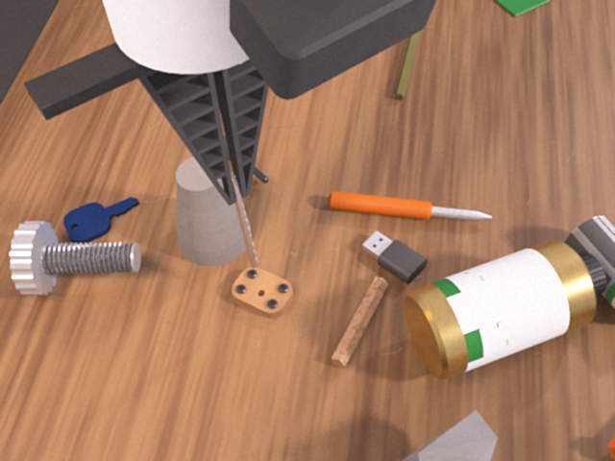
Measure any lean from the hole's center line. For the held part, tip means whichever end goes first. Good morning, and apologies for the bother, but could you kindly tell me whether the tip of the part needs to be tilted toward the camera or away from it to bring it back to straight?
Away

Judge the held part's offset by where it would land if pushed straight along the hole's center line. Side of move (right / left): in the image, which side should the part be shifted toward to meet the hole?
Right

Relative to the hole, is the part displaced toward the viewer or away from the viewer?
Away from the viewer

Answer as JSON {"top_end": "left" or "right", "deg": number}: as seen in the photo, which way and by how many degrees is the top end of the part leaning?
{"top_end": "left", "deg": 2}

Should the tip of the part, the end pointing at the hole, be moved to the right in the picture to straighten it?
No

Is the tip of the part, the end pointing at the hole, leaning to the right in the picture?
Yes
